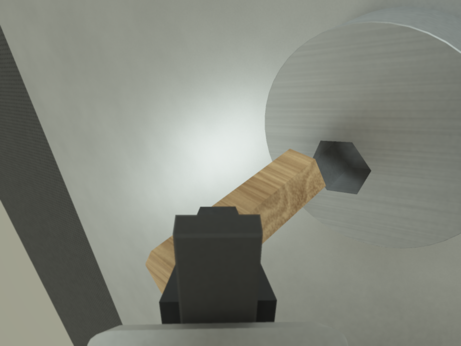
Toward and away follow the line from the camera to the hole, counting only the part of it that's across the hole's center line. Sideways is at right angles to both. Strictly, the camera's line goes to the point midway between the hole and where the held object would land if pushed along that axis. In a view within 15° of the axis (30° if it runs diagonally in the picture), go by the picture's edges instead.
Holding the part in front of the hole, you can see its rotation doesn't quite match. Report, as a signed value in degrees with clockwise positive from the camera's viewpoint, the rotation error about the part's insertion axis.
+15.6 degrees
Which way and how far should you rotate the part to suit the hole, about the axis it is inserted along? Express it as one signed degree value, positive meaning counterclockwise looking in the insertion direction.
+15.6°
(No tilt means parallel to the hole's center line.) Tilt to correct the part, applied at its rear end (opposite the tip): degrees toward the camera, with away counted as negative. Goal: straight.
6.8°
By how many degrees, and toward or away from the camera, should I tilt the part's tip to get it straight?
6.8 degrees, away from the camera.
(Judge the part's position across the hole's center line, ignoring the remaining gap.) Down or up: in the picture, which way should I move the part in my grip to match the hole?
down
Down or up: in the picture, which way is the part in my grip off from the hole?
up
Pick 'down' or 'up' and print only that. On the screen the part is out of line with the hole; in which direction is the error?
up
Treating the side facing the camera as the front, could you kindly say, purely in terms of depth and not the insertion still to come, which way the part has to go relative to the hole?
Toward the front
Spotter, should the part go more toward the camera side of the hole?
Yes
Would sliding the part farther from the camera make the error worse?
Yes
